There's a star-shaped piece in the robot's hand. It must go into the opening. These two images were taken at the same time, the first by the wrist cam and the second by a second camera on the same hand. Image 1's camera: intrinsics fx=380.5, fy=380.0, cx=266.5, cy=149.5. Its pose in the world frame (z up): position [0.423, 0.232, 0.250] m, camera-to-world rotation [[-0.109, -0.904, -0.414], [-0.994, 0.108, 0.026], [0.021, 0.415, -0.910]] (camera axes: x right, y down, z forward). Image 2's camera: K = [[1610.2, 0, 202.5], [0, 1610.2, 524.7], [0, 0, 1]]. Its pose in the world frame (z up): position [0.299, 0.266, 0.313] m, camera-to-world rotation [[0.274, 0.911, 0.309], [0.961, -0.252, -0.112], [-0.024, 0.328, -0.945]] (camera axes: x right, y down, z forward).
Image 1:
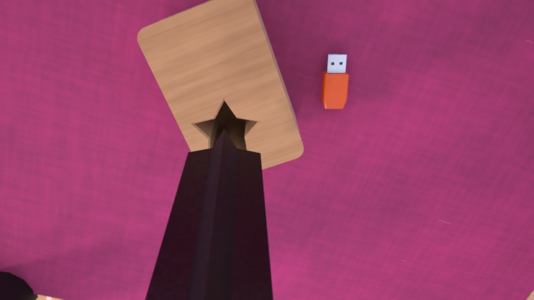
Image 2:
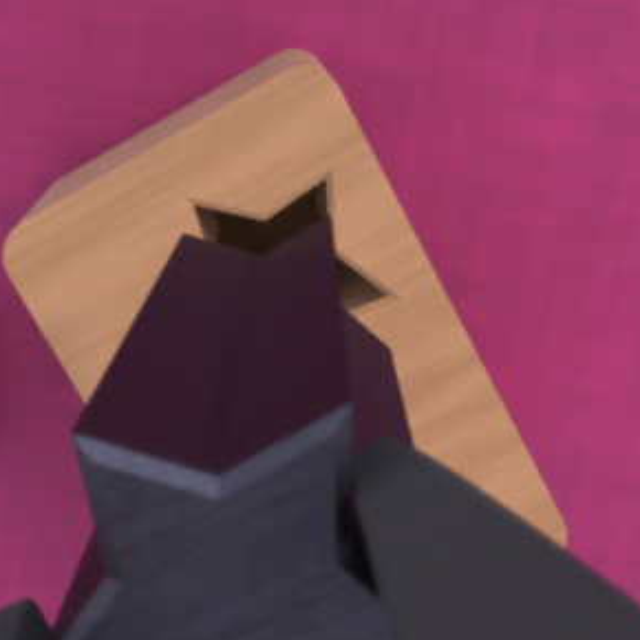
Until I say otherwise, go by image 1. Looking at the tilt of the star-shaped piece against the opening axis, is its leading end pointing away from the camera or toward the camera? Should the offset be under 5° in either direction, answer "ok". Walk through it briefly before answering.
Leading end at (224, 161)
50 mm back along its center line: (218, 228)
If it were straight, that would be at (213, 225)
The difference has a component of 2.8 px away from the camera
At about 2.36 px/mm, that's 2.8 / 2.36 = 1.2 mm
Its tail end leans asin(1.2 / 50) = 1° that way, so its leading end points toward the camera
Final answer: ok

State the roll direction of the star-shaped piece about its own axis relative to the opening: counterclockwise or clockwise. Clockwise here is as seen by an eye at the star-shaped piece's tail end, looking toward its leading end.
Clockwise

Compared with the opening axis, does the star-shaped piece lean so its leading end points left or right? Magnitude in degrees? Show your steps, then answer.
Leading end at (224, 161)
50 mm back along its center line: (218, 228)
If it were straight, that would be at (213, 225)
The difference has a component of 5.6 px right
At about 2.88 px/mm, that's 5.6 / 2.88 = 1.9 mm
Its tail end leans asin(1.9 / 50) = 2° that way, so its leading end points left
Final answer: 2° left

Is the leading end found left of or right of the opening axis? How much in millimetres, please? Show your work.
Leading end at (224, 161), opening at (226, 132)
Gap along the axis ≈ 34.0 mm
Pushed straight in, it lands at (229, 134)
Its miss has a component of 3.2 px right
Scale that way ≈ 1.83 px/mm
Offset = 3.2 / 1.83 = 1.7 mm
Final answer: 1.7 mm right

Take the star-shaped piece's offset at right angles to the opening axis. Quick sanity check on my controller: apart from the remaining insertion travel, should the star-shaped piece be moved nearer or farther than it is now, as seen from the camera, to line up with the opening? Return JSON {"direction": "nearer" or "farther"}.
{"direction": "nearer"}
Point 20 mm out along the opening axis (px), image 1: (223, 147)
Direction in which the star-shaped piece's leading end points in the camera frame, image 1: [-0.05, -0.44, 0.90]
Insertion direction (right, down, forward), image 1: [-0.02, -0.41, 0.91]
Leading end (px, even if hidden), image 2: (268, 323)
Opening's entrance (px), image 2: (276, 283)
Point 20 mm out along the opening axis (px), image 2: (278, 308)
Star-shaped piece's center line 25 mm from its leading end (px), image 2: (264, 359)
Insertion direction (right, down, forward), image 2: [0.02, -0.33, 0.94]
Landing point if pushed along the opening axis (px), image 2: (265, 278)

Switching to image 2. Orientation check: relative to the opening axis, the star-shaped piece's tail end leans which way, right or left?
Left

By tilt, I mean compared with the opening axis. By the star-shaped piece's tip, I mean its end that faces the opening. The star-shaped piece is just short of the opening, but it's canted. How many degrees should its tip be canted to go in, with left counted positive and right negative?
+2°
